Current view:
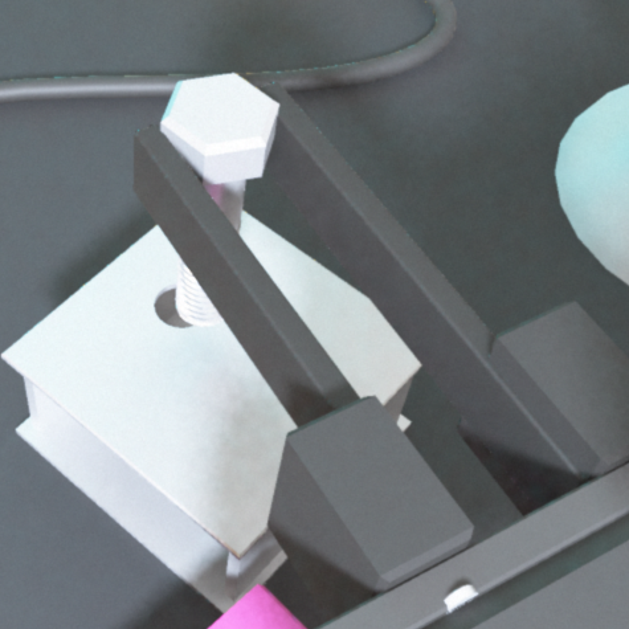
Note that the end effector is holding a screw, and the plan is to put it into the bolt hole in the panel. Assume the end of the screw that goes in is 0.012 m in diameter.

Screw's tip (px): (203, 305)
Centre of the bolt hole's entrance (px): (181, 305)
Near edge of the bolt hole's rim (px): (180, 328)
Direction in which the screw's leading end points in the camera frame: [-0.04, 0.61, 0.79]
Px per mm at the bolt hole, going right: 4.5
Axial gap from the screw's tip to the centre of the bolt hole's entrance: 9.9 mm
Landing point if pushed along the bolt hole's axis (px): (201, 330)
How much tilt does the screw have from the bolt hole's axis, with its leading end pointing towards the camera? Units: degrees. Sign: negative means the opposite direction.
2
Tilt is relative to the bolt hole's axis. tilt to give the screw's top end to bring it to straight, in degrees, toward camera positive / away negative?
+2°
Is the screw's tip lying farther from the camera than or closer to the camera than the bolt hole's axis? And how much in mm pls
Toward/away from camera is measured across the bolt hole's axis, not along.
Closer, 6.6 mm
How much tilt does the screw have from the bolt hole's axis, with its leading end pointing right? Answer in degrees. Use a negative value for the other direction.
-1
